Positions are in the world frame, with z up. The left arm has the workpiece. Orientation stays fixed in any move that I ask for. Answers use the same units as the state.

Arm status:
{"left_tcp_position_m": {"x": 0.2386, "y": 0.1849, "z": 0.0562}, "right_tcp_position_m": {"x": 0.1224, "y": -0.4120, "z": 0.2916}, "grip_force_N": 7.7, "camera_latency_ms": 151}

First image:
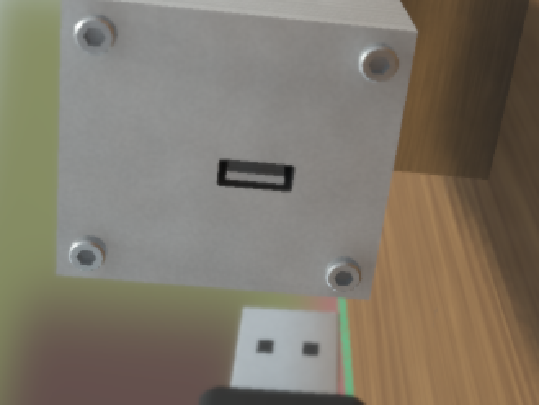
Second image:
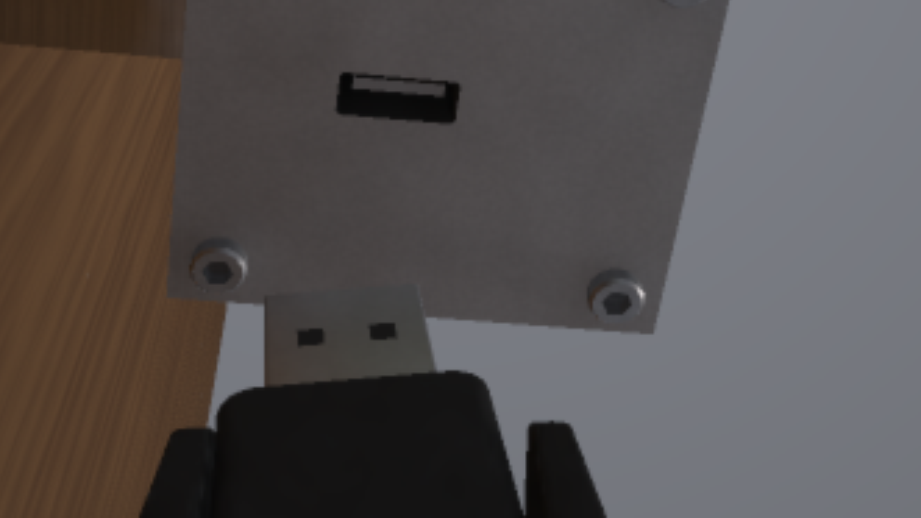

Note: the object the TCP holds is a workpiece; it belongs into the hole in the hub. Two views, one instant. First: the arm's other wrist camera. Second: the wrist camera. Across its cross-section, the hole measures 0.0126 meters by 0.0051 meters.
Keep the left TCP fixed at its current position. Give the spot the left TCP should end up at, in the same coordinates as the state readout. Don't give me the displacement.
{"x": 0.2386, "y": 0.1849, "z": 0.0562}
